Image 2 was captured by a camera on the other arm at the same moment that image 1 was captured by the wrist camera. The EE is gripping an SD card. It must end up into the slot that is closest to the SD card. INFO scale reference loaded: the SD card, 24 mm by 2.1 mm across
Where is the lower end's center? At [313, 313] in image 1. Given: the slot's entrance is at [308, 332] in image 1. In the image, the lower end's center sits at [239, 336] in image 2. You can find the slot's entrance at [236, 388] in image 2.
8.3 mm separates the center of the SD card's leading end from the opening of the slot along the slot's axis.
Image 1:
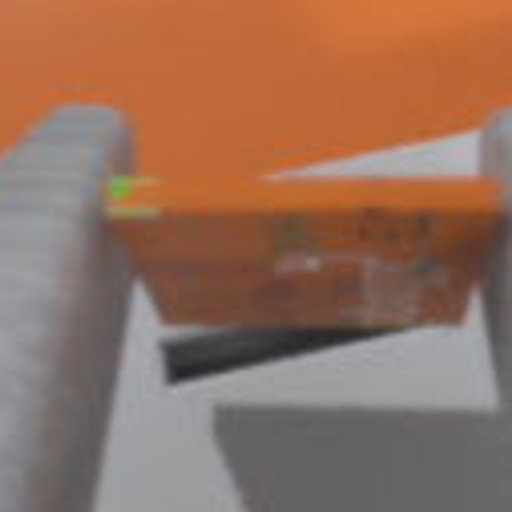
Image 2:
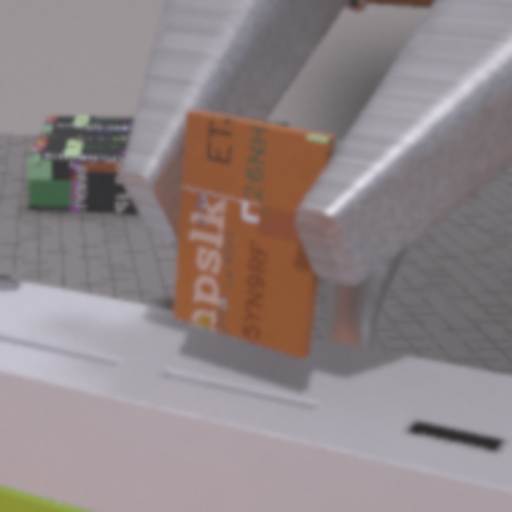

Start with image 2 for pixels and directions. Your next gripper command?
Tilt the SD card's top 2° away from the viewer, pivoting on its lower end. Twist it 12° anticlockwise, as seen from its top. Then push it straight in.
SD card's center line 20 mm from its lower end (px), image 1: [306, 246]
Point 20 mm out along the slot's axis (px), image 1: [309, 283]
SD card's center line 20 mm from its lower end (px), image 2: [251, 207]
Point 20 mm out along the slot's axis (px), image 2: [247, 262]
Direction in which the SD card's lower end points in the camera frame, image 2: [-0.02, 0.88, 0.47]
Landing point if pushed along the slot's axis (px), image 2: [234, 387]
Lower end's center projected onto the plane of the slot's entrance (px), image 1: [312, 332]

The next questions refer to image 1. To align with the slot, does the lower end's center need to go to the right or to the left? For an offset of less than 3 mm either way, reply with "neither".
neither
